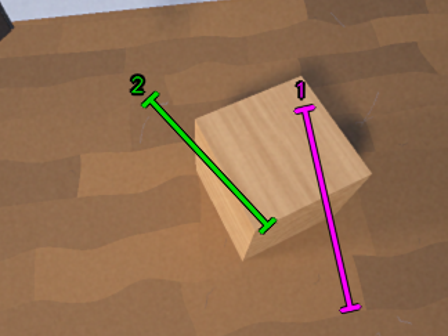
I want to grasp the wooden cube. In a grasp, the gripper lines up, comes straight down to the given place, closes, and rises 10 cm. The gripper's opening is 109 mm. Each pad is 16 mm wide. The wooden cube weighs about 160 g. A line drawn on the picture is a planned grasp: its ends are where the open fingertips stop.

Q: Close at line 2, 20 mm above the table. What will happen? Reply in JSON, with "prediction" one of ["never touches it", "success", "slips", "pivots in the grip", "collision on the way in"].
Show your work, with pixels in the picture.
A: Open fingertips: (150, 99) and (267, 225)
Way in: a finger hits the wooden cube at (293, 189).
Answer: {"prediction": "collision on the way in"}
